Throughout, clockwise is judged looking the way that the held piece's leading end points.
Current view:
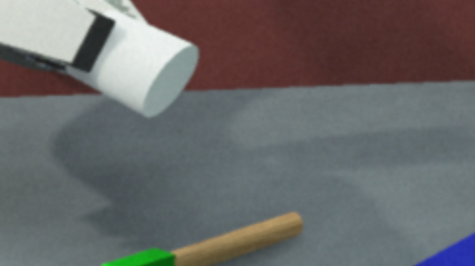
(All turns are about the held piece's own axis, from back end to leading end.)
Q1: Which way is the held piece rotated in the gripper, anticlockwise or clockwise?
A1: Anticlockwise
